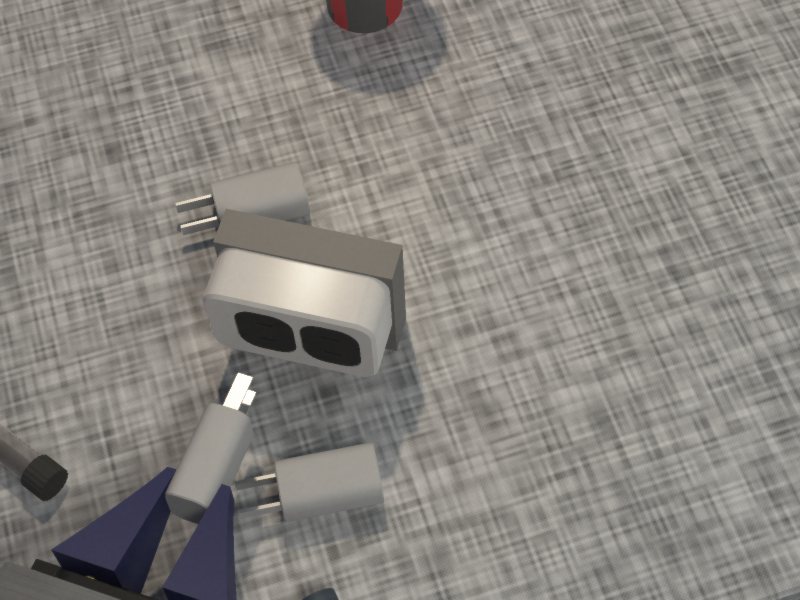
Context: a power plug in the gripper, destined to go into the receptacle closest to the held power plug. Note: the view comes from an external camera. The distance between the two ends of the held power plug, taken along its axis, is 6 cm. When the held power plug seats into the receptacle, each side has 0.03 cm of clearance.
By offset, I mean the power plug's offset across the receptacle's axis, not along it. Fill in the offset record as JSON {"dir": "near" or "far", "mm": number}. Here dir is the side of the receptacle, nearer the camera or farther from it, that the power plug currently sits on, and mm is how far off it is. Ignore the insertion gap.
{"dir": "far", "mm": 1.7}

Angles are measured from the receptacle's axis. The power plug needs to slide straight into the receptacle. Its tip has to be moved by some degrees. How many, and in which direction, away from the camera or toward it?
1.6 degrees, toward the camera.

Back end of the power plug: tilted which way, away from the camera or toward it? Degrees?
Toward the camera, 1.6°

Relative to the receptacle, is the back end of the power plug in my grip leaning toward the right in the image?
No

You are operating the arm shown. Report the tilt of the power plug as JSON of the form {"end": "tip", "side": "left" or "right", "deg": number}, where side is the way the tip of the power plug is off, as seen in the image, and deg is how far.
{"end": "tip", "side": "right", "deg": 5.1}
